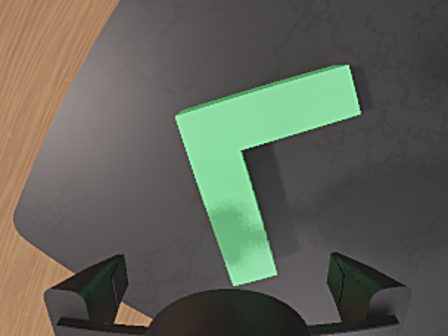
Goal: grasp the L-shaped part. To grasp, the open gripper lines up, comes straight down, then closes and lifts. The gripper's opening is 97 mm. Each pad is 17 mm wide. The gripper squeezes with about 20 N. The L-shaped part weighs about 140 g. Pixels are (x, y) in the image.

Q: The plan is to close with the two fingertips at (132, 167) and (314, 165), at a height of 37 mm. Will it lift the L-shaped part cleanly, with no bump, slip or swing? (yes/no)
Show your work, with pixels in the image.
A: Way in: clear.
Between the pads: nothing. They close 7 mm short of it.
Answer: no
